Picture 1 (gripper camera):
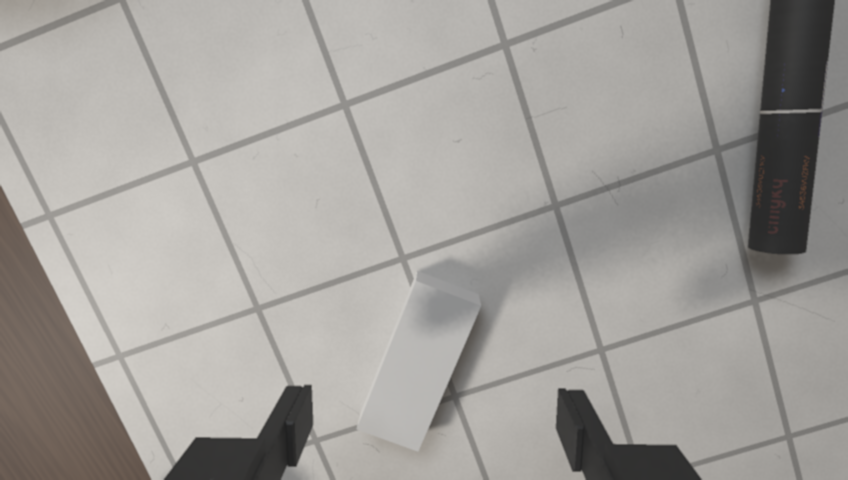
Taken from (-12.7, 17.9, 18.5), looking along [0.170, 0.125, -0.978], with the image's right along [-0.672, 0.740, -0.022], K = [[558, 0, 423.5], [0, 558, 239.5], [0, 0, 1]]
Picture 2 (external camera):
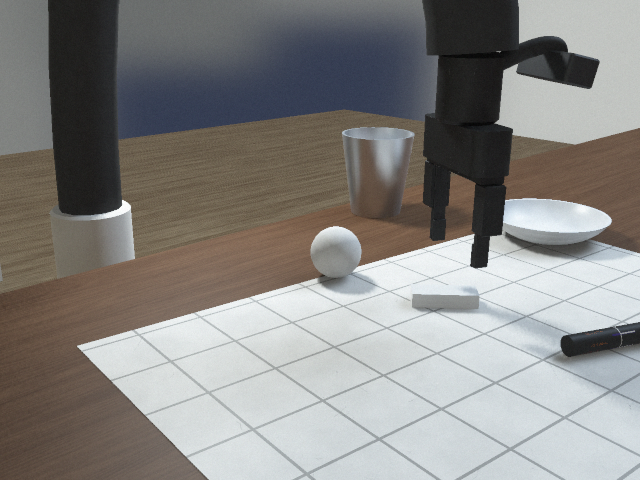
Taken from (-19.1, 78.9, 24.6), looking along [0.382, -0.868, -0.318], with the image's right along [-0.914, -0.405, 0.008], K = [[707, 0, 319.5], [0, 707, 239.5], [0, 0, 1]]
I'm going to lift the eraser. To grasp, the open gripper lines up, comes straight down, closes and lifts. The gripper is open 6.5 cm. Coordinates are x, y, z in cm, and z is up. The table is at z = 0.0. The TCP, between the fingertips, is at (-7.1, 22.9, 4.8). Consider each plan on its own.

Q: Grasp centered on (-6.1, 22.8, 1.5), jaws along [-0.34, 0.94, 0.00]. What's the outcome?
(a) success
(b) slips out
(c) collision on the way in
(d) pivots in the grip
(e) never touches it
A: e

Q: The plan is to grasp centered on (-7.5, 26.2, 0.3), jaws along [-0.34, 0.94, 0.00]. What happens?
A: A finger hits the eraser on the way in.

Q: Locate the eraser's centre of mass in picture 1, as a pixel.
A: (417, 361)

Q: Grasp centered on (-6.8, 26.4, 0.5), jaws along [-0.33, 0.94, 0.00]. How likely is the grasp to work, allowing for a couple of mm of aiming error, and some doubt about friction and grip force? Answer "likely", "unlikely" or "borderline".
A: unlikely

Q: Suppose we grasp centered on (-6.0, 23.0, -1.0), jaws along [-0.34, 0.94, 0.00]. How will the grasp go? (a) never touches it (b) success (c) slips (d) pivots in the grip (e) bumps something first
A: e
